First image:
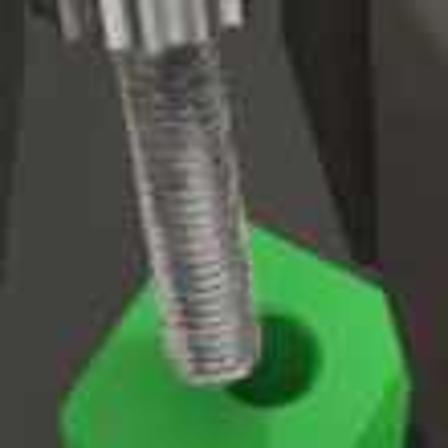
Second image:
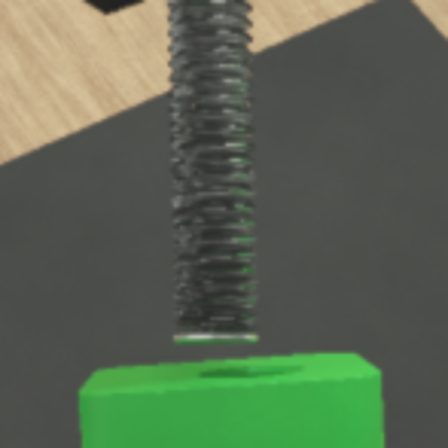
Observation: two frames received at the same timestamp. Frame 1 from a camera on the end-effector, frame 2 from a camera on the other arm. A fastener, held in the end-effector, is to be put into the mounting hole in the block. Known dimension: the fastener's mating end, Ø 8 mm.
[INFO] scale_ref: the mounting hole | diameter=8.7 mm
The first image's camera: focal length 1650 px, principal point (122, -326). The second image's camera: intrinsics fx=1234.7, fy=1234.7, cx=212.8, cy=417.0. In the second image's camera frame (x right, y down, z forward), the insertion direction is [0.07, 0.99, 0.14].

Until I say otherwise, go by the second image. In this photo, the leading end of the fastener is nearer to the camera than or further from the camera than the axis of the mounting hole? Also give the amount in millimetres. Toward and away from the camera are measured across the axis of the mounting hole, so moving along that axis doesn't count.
3.1 mm further
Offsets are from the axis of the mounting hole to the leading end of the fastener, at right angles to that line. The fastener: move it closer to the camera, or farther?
Closer
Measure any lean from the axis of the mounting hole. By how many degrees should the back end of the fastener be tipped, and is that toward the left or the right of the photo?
3°, toward the left.
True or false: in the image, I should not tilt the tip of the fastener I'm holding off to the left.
True
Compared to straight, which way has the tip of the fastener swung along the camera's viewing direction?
Toward the camera
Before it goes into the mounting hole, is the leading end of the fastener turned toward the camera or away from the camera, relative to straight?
toward
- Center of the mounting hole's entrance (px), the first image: (264, 355)
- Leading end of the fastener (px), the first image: (213, 347)
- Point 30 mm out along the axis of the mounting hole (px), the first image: (266, 127)
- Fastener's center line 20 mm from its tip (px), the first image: (187, 177)
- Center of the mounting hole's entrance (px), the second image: (251, 371)
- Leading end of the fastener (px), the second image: (215, 342)
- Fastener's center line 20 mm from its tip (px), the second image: (211, 123)
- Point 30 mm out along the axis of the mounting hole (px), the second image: (229, 24)
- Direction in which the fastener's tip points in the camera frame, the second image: [0.02, 1.00, 0.01]
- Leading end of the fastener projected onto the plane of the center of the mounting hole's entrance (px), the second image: (217, 370)
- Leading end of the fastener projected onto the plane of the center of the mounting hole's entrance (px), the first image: (214, 364)
